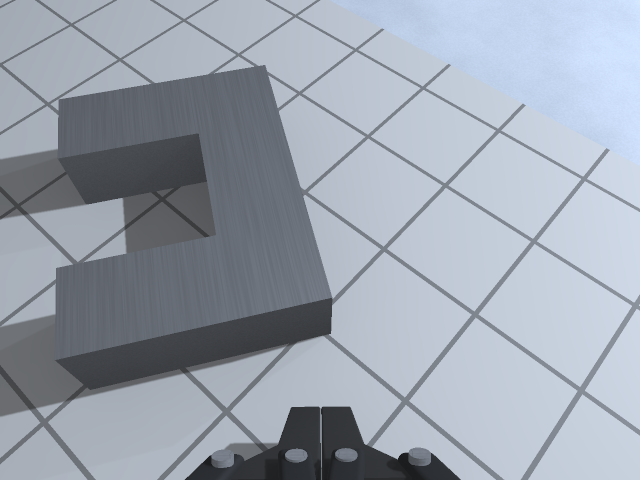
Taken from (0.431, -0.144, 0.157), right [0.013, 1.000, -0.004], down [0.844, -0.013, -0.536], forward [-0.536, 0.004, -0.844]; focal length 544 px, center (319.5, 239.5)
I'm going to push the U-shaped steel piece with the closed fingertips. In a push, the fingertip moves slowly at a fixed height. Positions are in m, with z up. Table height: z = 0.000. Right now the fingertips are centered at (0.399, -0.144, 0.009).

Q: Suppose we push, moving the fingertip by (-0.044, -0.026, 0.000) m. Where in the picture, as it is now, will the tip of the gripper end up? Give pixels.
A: (232, 291)

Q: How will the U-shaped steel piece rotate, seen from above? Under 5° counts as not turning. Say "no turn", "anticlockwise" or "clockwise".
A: no turn

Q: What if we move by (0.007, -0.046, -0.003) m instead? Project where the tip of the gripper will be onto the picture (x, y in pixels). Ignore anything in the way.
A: (143, 475)

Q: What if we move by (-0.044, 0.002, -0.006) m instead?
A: (325, 298)

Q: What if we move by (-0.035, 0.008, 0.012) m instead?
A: (349, 299)
